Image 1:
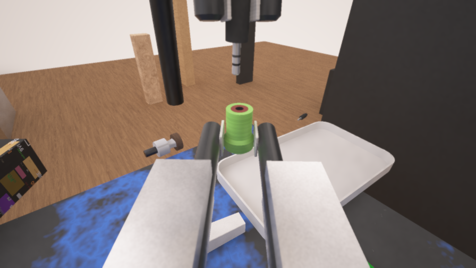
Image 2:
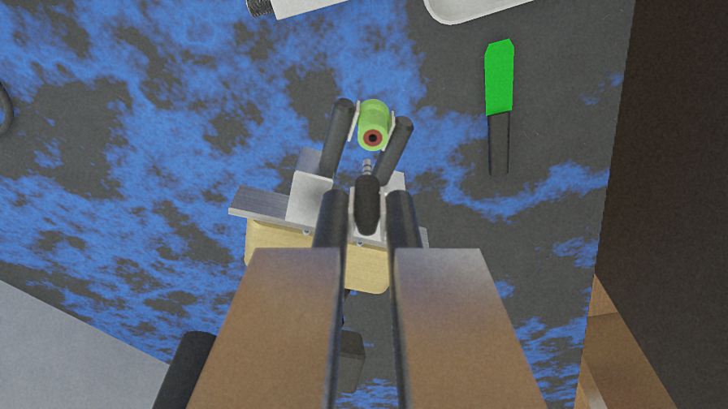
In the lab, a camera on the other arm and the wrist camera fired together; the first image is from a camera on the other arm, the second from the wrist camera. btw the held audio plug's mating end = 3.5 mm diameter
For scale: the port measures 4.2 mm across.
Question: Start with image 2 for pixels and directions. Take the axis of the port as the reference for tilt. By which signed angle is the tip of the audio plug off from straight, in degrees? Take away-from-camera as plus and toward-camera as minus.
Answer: -2°

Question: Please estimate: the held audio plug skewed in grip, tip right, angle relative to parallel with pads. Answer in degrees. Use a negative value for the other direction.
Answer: 0

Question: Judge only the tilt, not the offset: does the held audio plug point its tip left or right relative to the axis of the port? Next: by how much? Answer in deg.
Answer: 1° left

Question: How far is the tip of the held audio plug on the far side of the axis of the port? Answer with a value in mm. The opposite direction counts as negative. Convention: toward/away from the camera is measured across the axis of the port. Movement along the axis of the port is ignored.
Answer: 0.6
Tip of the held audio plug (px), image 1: (235,74)
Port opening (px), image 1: (239,108)
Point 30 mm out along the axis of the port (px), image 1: (240,44)
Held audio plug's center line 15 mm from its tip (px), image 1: (236,38)
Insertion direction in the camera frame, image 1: [-0.02, 0.84, 0.55]
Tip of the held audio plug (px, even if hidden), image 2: (367,161)
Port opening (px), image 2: (372,138)
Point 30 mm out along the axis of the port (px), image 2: (372,179)
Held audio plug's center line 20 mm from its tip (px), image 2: (367,194)
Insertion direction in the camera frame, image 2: [0.02, -0.68, 0.73]
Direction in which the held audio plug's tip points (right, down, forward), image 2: [0.00, -0.71, 0.71]
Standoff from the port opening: 17.6 mm
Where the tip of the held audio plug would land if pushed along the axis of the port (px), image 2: (367,139)
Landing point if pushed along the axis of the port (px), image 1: (235,109)
